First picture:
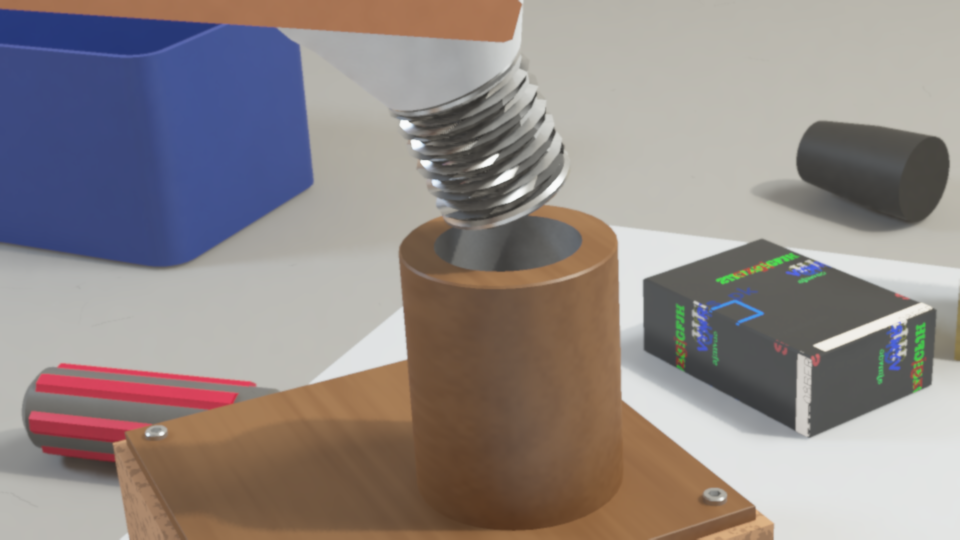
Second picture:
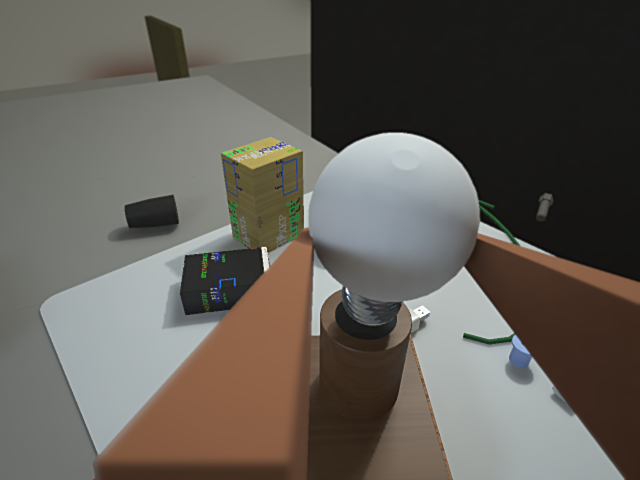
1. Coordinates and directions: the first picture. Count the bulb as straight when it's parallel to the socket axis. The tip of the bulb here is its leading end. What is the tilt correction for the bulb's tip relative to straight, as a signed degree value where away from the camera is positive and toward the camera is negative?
-8°
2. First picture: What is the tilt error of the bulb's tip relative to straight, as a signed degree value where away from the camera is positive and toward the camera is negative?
+8°
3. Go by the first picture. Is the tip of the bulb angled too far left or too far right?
Too far right
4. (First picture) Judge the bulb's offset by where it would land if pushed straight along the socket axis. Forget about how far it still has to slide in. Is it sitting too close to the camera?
Yes
